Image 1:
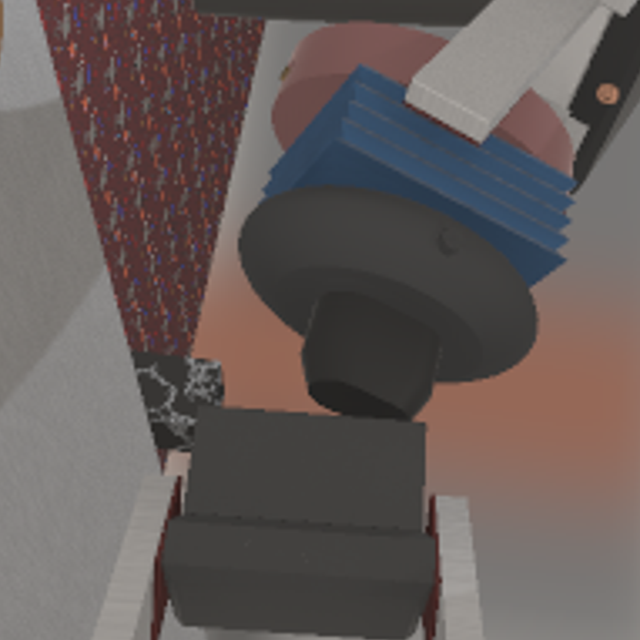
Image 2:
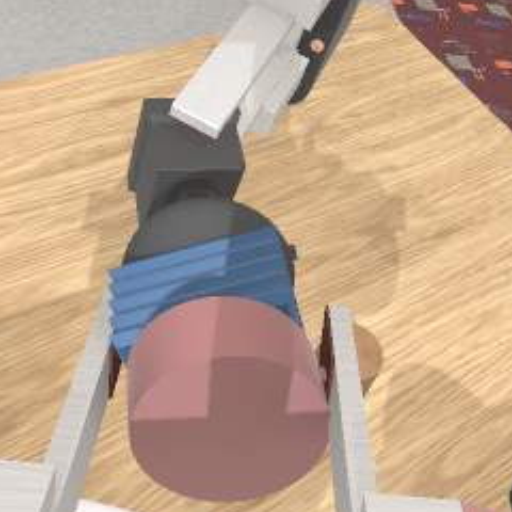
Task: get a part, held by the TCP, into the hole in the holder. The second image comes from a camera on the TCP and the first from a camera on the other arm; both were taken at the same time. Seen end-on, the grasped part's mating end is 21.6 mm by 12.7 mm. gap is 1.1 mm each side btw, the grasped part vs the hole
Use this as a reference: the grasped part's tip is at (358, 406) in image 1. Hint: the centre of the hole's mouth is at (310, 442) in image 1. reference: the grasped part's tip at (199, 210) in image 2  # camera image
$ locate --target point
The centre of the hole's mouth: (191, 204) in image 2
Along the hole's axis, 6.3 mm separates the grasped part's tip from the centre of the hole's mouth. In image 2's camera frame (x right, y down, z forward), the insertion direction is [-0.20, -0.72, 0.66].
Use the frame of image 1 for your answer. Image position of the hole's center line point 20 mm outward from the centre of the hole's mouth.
(321, 320)

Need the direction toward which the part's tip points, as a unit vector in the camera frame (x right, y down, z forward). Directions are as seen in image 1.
[-0.21, 0.73, -0.65]

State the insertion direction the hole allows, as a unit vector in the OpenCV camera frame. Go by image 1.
[-0.05, 0.80, -0.59]

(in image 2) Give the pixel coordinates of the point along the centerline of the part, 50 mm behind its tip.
(226, 391)

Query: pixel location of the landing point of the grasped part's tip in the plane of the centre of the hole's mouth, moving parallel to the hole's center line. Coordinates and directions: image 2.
(196, 190)

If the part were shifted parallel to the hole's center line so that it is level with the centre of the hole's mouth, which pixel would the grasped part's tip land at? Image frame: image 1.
(355, 446)

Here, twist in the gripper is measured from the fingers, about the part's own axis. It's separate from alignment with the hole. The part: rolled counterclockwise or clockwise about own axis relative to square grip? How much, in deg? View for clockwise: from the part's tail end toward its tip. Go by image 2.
counterclockwise, 15°

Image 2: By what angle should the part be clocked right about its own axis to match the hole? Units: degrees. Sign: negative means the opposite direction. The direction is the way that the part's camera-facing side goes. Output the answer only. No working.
24

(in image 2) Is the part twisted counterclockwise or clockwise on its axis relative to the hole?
counterclockwise

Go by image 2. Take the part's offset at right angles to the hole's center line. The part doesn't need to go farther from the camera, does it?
Yes, it does.

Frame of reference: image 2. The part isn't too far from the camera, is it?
No, it isn't.

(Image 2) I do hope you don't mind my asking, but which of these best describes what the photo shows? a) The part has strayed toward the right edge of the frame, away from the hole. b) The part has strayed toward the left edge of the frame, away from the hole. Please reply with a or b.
a

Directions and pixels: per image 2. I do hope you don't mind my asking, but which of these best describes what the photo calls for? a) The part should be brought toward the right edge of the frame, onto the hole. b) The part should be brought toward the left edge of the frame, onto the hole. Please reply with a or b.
b

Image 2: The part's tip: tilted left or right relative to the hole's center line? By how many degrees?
right, 1°

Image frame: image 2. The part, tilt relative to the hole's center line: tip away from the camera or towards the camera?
away

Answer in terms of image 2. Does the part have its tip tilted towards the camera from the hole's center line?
no

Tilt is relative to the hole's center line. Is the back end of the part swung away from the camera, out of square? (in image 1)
Yes

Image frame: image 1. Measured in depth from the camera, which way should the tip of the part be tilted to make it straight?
Away from the camera
